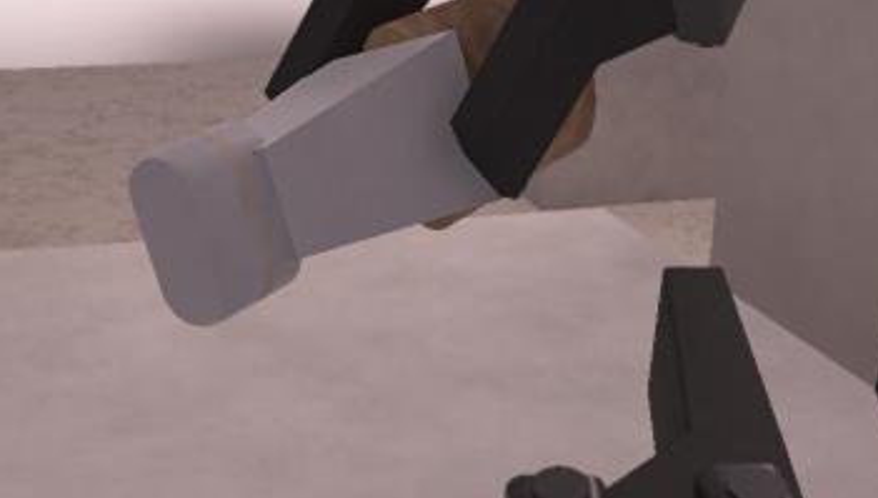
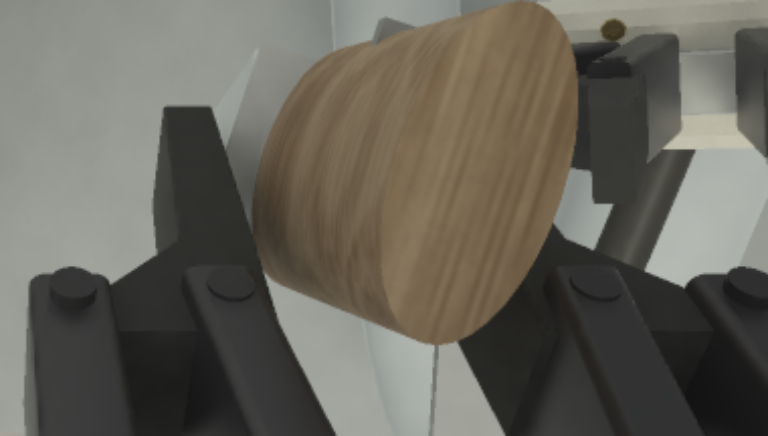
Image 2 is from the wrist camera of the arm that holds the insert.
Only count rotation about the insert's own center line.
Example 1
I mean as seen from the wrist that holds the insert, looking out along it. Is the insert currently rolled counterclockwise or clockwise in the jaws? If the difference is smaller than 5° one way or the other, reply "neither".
Clockwise
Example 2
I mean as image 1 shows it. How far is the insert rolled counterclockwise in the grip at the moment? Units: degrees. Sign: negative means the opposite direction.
19
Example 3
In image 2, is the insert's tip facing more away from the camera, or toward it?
Away
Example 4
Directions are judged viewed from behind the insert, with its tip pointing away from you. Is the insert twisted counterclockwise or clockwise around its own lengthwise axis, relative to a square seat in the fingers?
Clockwise
